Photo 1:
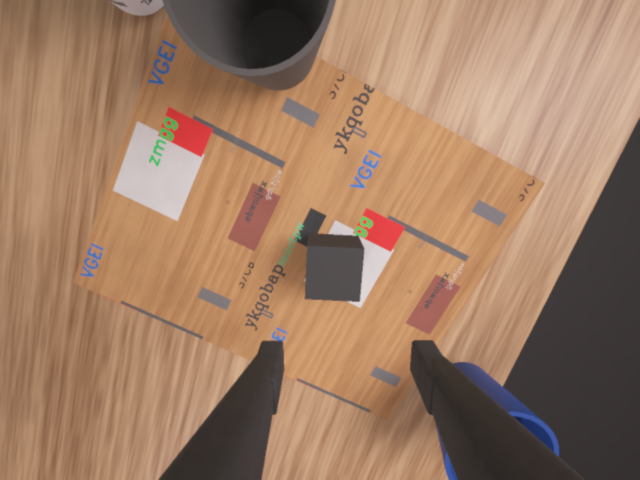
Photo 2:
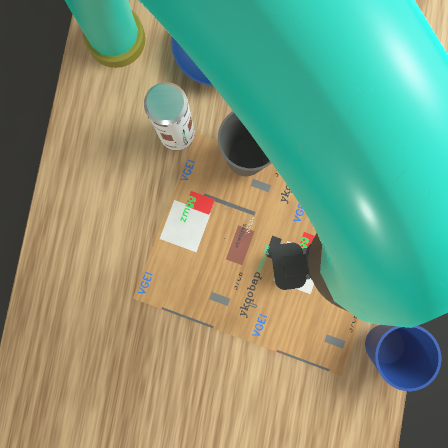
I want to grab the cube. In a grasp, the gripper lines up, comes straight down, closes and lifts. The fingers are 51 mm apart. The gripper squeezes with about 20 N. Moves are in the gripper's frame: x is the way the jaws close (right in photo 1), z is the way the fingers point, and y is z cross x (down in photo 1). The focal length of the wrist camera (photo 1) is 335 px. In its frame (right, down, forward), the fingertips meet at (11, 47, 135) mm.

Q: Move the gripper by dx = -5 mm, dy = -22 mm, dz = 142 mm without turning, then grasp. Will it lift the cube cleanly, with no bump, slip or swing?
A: No
